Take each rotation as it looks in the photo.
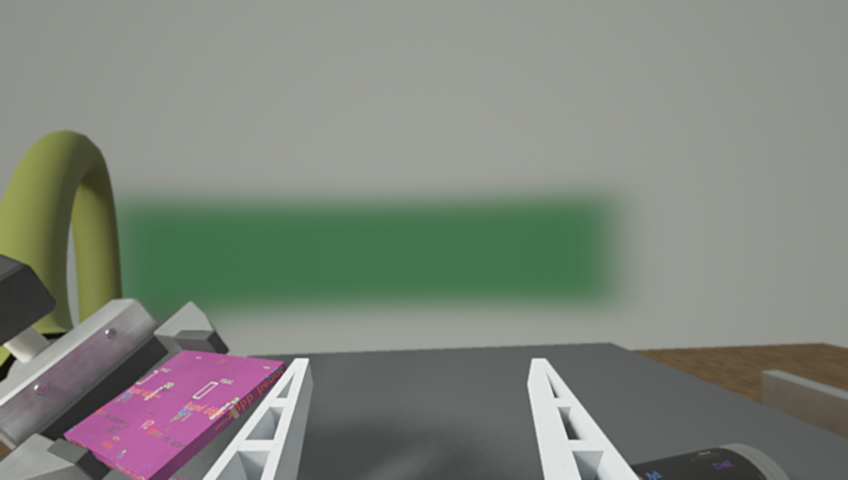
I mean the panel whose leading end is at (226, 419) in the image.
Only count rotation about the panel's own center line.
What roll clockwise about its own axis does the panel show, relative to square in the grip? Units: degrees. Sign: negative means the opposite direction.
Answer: 7.8

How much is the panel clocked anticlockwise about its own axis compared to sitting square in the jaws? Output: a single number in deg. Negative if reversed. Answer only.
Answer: -7.8
